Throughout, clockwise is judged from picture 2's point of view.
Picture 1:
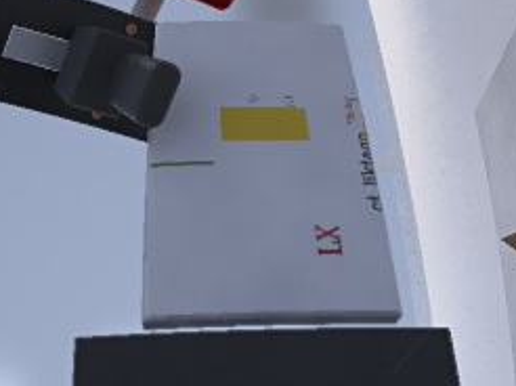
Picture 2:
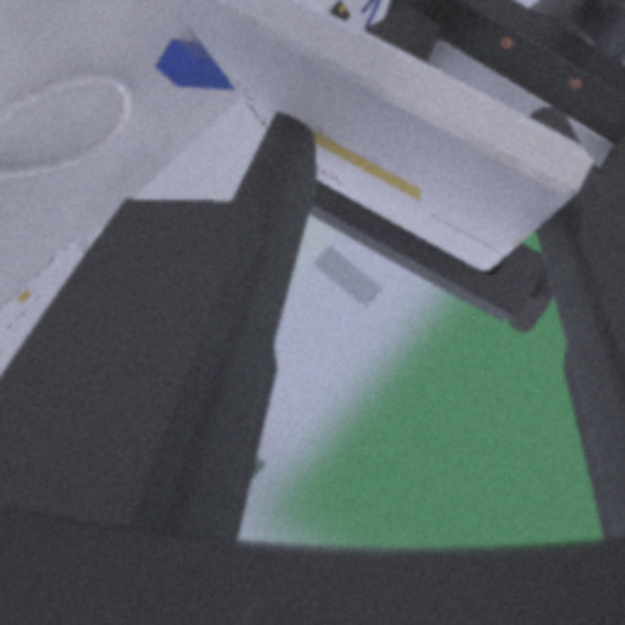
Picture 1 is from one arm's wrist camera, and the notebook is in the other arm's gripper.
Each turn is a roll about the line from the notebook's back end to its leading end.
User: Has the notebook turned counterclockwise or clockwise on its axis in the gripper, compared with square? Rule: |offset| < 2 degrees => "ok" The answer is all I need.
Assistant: Clockwise
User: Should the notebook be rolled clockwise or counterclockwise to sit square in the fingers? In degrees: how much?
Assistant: Counterclockwise, 29 degrees
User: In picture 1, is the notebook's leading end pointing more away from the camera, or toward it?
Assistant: Toward
